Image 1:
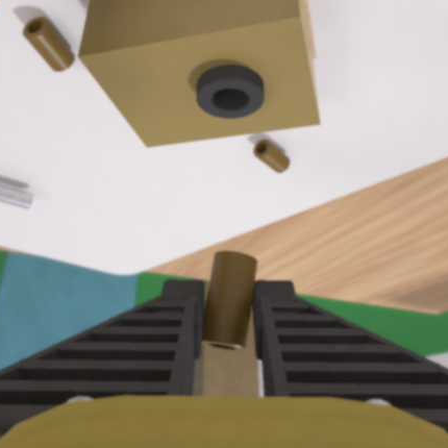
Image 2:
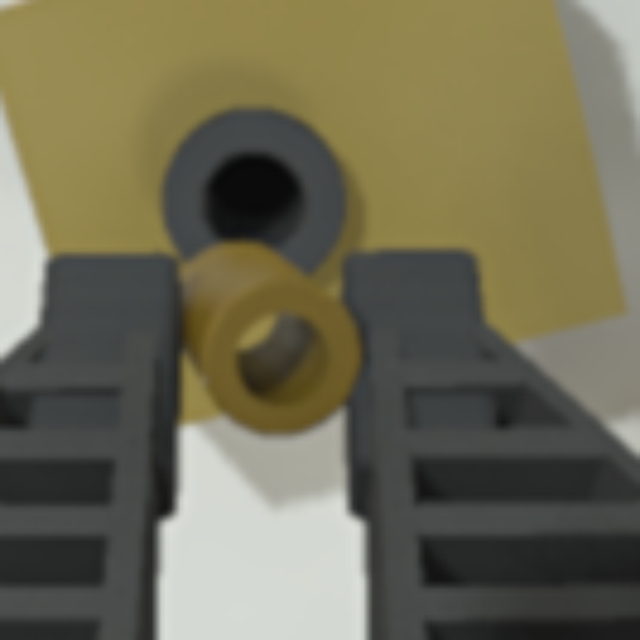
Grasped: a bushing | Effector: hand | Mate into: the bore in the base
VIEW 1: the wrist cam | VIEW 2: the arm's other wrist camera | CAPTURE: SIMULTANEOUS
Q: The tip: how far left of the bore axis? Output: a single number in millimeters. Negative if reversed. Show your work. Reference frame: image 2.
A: Tip at (237, 309), bore at (253, 203)
Gap along the axis ≈ 45.0 mm
Pushed straight in, it lands at (242, 219)
Its miss has a component of 11.0 px left
Scale that way ≈ 9.93 px/mm
Offset = 11.0 / 9.93 = 1.1 mm
=> 1.1
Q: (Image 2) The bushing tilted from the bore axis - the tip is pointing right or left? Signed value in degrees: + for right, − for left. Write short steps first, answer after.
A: Tip at (237, 309)
10 mm back along its center line: (260, 334)
If it were straight, that would be at (236, 340)
The difference has a component of 23.8 px right
At about 15.1 px/mm, that's 23.8 / 15.1 = 1.6 mm
Its rear end leans asin(1.6 / 10) = 9° that way, so its tip points left
=> -9
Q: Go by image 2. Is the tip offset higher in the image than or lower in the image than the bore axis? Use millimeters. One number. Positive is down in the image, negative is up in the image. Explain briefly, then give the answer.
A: Tip at (237, 309), bore at (253, 203)
Gap along the axis ≈ 45.0 mm
Pushed straight in, it lands at (242, 219)
Its miss has a component of 16.8 px down in the image
Scale that way ≈ 9.78 px/mm
Offset = 16.8 / 9.78 = 1.7 mm
=> 1.7
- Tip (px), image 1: (235, 258)
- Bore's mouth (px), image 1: (230, 100)
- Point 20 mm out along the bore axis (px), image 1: (230, 164)
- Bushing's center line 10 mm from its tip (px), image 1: (228, 303)
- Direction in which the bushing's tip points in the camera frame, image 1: [0.17, -0.85, 0.51]
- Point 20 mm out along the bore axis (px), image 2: (253, 233)
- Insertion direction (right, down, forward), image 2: [0.16, -0.25, 0.95]
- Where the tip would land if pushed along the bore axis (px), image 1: (234, 97)
